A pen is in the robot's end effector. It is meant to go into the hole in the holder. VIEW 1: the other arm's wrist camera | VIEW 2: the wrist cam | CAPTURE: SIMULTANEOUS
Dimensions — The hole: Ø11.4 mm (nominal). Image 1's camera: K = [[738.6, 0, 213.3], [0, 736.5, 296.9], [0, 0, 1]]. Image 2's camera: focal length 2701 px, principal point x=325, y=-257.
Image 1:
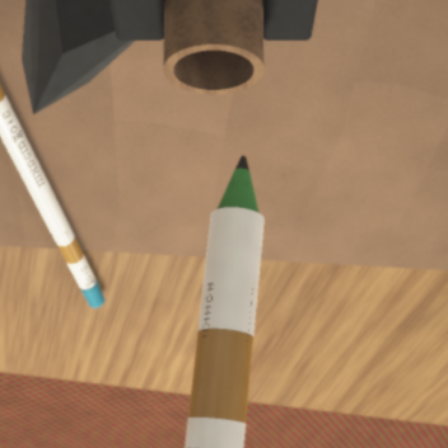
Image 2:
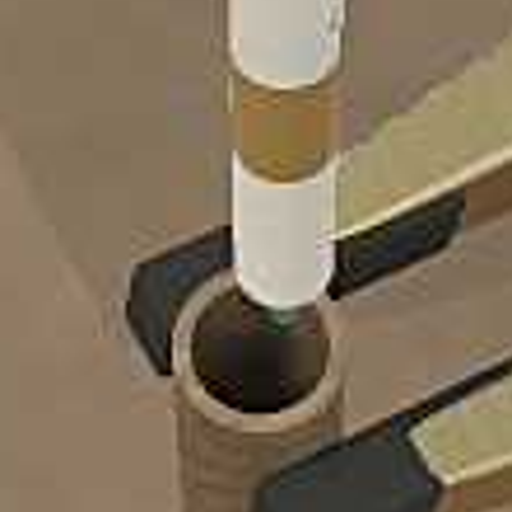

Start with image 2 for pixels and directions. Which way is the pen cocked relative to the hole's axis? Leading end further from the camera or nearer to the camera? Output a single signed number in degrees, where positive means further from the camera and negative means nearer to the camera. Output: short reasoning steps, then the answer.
Leading end at x=283, y=326
30 mm back along its center line: x=284, y=99
If it were straight, that would be at x=287, y=144
The difference has a component of 46.0 px further from the camera
At about 13.36 px/mm, that's 46.0 / 13.36 = 3.4 mm
Its rear end leans asin(3.4 / 30) = 7° that way, so its leading end points nearer to the camera
Answer: -7
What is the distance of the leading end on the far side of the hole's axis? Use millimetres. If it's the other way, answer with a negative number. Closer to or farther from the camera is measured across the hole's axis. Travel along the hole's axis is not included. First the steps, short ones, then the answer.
Image 2: leading end at x=283, y=326, hole at x=259, y=346
Image 1: leading end at x=243, y=156, hole at x=213, y=71
Let g be the gap along the axis, d the offset away from image 2's camera, and s the offset to the right in image 2
s ≈ 1.8 mm
In image 2 it looks 1.5 mm out along the axis: 0.39 g + 0.92 d - 0.01 s = 1.5
In image 1 it looks 11.4 mm out along the axis: 0.88 g - 0.24 d - 0.41 s = 11.4
Solving: g = 12.8 mm, d = -3.8 mm
Answer: -3.8
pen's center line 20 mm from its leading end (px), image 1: x=229, y=295
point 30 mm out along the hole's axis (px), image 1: x=213, y=277
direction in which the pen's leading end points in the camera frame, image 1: [0.10, -0.96, 0.25]
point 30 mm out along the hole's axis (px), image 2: x=260, y=179
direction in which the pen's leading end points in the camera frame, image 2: [-0.02, 0.67, 0.74]
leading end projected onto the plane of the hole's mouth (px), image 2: x=281, y=391
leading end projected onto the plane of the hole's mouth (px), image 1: x=242, y=72
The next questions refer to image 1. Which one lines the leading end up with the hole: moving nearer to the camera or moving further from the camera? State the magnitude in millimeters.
0.4 mm nearer
